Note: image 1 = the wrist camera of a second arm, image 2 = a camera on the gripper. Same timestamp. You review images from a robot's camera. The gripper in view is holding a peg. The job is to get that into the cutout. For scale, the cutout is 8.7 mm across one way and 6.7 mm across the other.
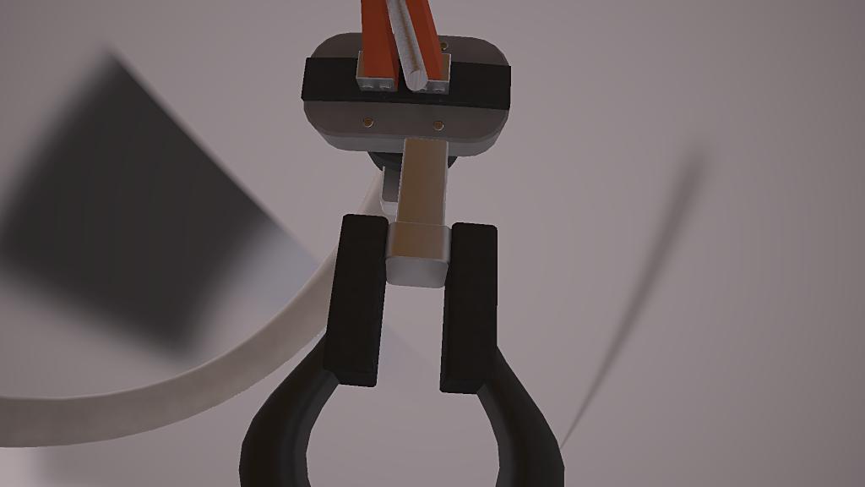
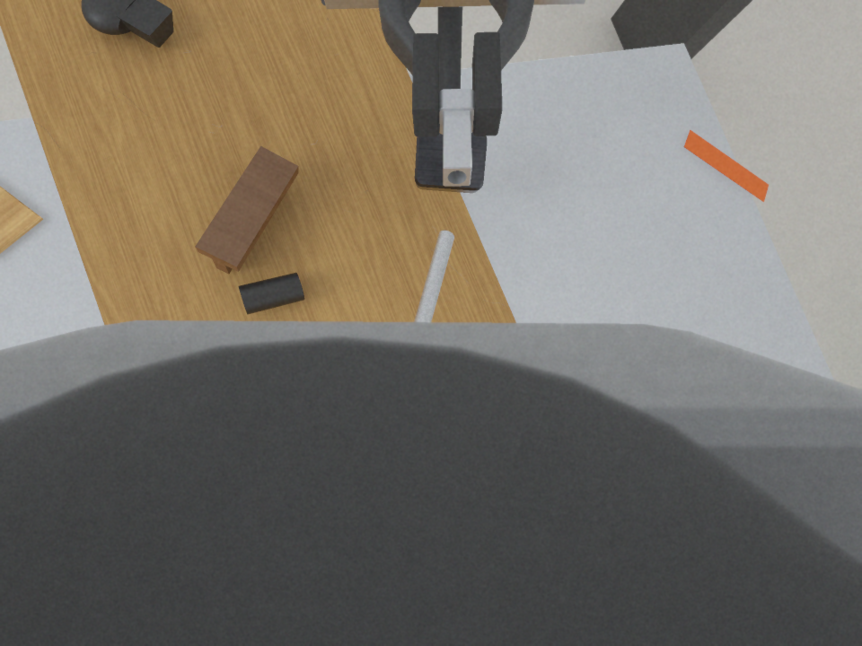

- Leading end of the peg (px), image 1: [417, 80]
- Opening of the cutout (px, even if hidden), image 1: [425, 153]
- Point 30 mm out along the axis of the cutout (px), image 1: [432, 68]
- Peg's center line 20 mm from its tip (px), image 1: [404, 33]
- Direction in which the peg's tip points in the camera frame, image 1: [0.20, 0.88, -0.42]
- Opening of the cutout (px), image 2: [457, 177]
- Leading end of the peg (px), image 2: [446, 235]
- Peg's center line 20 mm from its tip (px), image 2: [432, 286]
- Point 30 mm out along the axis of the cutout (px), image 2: [457, 255]
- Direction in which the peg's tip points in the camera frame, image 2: [0.26, -0.94, 0.21]
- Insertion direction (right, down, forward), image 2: [0.00, -0.98, 0.22]
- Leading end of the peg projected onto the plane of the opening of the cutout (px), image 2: [446, 183]
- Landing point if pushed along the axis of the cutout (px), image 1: [410, 142]
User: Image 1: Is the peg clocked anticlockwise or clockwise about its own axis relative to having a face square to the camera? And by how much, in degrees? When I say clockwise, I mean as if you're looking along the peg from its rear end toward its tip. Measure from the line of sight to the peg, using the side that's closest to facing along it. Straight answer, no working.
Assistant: 14.2° anticlockwise
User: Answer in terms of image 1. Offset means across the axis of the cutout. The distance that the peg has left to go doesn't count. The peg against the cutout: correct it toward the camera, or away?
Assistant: away
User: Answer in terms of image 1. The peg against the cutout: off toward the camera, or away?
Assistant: toward the camera
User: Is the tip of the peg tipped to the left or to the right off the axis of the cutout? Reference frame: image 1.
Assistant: Right
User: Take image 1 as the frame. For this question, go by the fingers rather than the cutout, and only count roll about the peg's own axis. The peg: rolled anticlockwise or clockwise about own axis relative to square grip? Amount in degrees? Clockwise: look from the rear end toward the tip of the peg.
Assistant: 3.9° anticlockwise
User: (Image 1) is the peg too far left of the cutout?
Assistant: yes
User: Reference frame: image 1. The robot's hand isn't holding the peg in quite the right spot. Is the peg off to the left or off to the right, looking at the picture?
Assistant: It's off to the left.
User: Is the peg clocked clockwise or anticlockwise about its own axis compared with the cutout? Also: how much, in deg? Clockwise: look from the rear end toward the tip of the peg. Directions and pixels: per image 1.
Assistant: 1.6° anticlockwise
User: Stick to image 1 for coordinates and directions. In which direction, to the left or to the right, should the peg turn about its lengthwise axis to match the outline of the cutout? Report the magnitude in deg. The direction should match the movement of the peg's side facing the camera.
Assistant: 1.6° left
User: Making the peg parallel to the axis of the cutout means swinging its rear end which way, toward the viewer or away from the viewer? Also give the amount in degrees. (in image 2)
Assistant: 0.8° away
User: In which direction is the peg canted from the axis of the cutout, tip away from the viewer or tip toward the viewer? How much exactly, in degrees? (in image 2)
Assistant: 0.8° away
